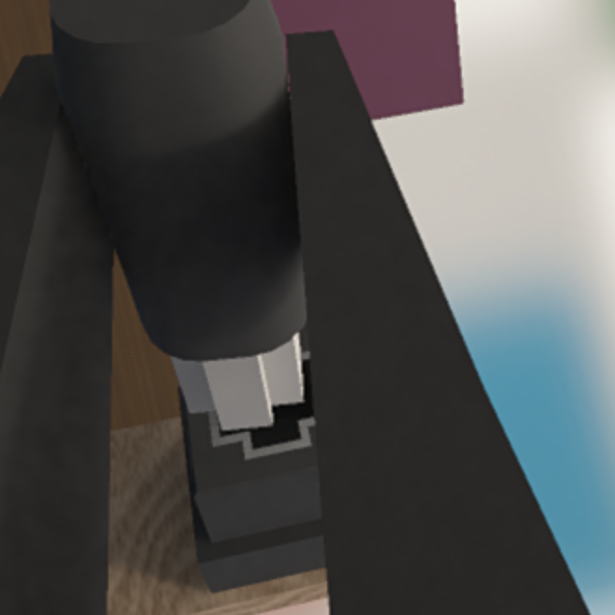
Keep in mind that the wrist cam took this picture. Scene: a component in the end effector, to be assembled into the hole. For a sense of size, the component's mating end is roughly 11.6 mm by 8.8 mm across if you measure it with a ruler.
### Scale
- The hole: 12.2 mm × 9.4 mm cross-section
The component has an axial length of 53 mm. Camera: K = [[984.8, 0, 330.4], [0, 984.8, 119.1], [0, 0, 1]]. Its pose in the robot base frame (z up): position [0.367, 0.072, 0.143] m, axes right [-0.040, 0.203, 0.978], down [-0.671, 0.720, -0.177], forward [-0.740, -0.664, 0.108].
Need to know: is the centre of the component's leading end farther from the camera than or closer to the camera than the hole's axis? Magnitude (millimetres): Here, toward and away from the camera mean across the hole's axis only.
2.4 mm closer

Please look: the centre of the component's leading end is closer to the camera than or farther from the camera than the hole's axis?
closer

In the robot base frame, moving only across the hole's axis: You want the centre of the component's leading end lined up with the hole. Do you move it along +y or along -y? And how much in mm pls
2.4 mm -y

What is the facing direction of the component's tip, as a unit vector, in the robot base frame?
[-1.00, 0.02, 0.01]

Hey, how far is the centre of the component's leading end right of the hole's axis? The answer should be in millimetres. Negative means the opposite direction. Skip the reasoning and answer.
-2.0

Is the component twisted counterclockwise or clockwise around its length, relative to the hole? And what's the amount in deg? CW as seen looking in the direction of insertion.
7 degrees clockwise

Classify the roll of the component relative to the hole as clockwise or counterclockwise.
clockwise

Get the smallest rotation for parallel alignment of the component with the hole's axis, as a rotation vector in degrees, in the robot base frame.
[0, -1, 3]

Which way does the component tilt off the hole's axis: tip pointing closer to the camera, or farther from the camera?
closer

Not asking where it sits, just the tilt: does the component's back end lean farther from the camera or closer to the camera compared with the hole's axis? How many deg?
3 degrees farther

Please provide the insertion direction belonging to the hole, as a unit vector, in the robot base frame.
[-1.00, -0.04, 0.00]

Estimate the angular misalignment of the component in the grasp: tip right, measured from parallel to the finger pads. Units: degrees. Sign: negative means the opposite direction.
1

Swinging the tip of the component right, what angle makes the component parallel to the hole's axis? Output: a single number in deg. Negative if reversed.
0

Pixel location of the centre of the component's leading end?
(246, 379)

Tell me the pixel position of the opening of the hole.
(268, 396)

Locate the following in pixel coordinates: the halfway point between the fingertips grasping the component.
(193, 103)

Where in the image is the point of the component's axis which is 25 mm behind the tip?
(212, 236)

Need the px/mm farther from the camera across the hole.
8.2

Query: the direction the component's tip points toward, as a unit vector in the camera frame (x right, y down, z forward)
[0.05, 0.68, 0.73]

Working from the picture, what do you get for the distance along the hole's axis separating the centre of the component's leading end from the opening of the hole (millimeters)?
10.4

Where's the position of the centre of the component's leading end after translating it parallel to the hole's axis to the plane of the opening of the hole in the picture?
(255, 419)

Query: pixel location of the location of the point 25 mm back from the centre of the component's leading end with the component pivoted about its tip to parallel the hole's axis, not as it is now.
(217, 249)
